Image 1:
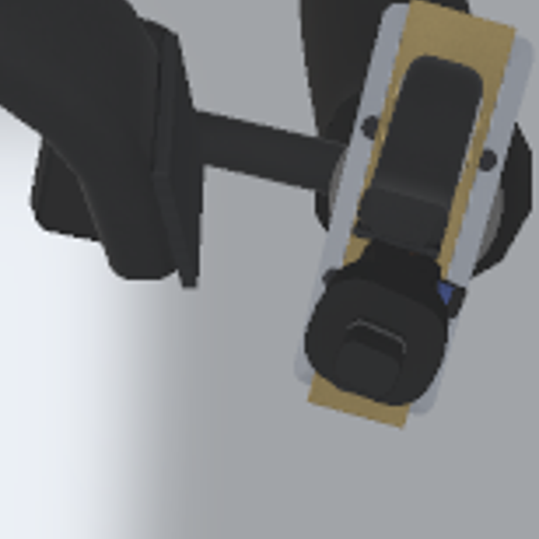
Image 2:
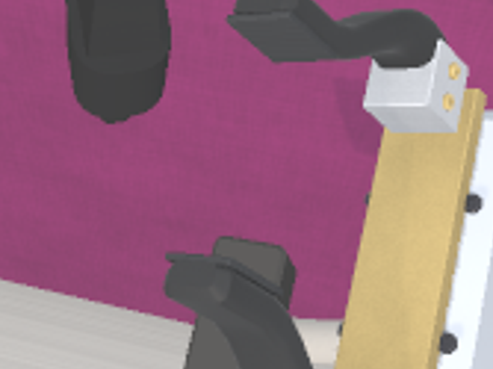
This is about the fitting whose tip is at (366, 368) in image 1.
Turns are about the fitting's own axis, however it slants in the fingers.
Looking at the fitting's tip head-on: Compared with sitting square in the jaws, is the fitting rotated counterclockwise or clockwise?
clockwise
